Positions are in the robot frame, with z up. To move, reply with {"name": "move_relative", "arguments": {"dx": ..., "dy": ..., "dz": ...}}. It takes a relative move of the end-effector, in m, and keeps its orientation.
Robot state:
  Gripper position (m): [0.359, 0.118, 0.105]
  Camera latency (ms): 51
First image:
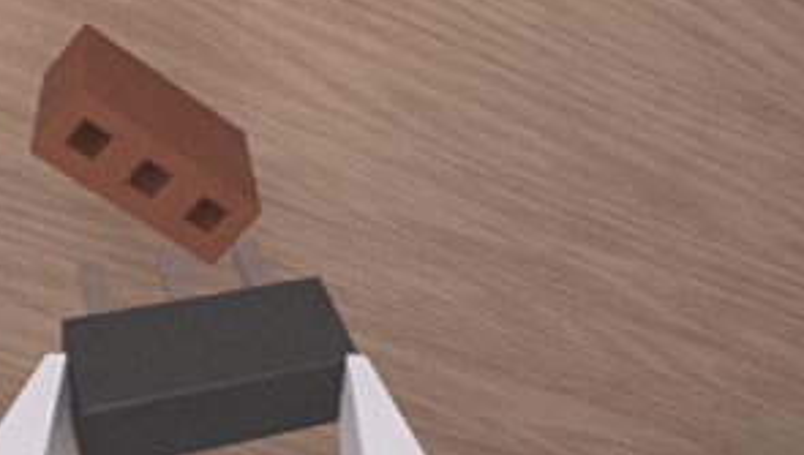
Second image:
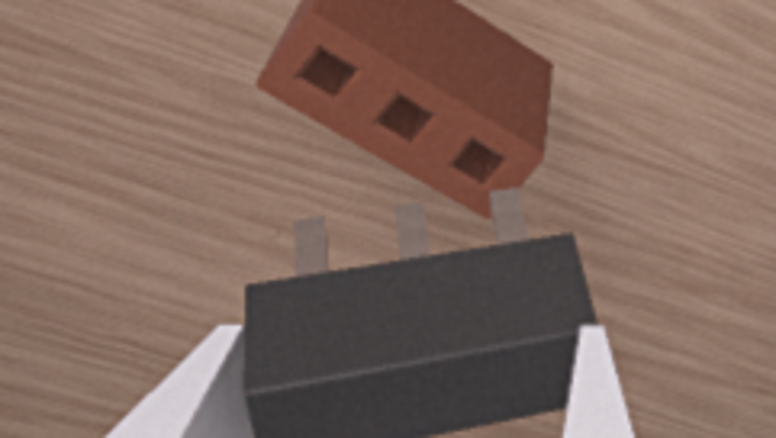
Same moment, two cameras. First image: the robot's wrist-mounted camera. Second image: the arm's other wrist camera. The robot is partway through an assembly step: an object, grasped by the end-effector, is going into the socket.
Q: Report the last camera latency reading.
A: 51 ms
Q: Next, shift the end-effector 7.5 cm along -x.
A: {"name": "move_relative", "arguments": {"dx": -0.075, "dy": 0.000, "dz": 0.000}}
